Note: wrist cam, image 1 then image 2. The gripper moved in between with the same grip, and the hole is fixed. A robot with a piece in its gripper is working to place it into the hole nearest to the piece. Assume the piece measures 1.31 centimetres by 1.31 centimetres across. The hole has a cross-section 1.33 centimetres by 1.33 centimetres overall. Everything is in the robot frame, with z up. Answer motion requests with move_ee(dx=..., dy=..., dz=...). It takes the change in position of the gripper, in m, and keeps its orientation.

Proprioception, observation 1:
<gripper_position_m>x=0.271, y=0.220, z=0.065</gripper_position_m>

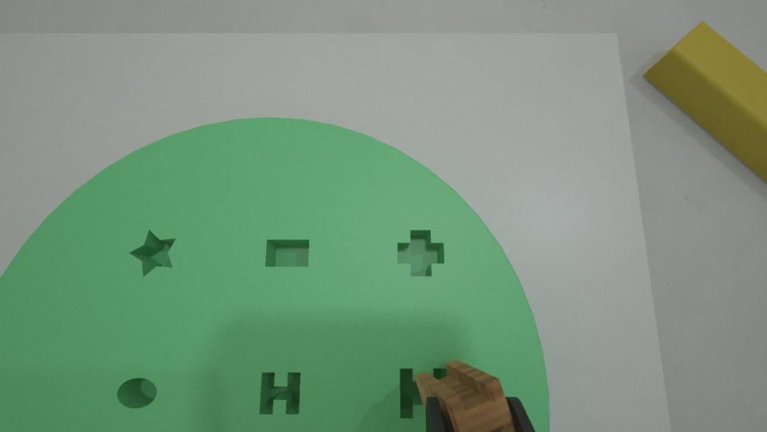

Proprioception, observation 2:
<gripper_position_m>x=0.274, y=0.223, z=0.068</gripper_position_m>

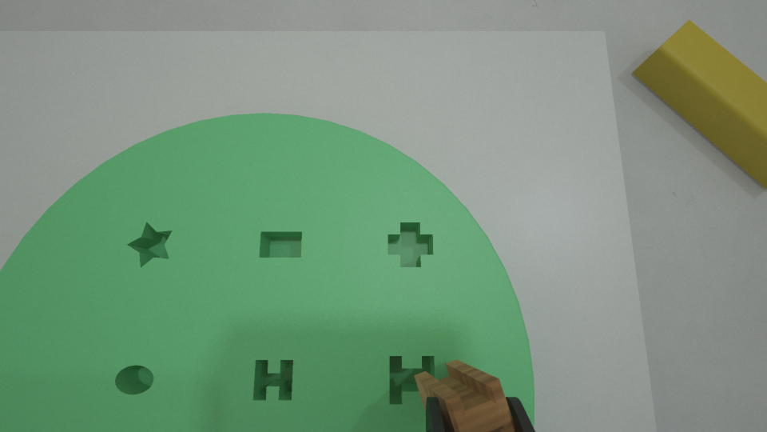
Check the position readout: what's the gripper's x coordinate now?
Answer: 0.274
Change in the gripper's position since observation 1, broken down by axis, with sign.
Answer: x=0.003, y=0.003, z=0.003
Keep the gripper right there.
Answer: move_ee(dx=0.000, dy=0.000, dz=0.000)
